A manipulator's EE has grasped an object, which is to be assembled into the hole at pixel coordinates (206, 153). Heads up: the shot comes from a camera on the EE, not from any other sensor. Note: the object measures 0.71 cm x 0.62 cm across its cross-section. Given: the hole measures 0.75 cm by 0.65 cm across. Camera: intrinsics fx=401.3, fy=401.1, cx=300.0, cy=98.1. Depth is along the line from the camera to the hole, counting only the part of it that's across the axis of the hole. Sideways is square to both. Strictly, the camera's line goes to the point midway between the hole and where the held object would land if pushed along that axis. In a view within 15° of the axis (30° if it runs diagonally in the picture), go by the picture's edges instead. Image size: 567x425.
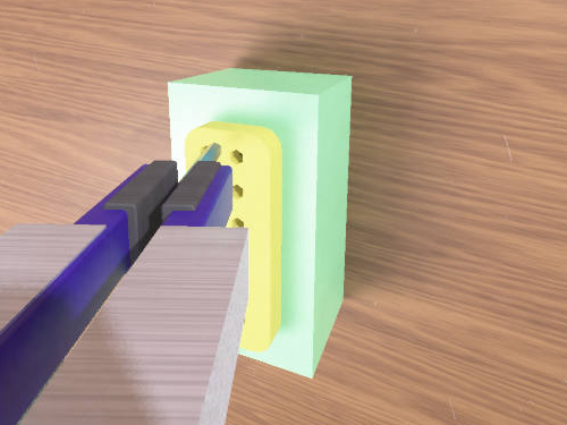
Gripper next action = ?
Tilt the object's rear end 8.7° up in the image and 19.0° farther from the camera, pivoting on its leading end. Move the object 10 mm farther from the camera. Then push it straight in.
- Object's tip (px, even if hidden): (215, 149)
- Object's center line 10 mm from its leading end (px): (210, 155)
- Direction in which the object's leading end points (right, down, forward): [0.00, -0.16, 0.99]
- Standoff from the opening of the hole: 6 mm
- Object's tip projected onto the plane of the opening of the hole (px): (222, 145)
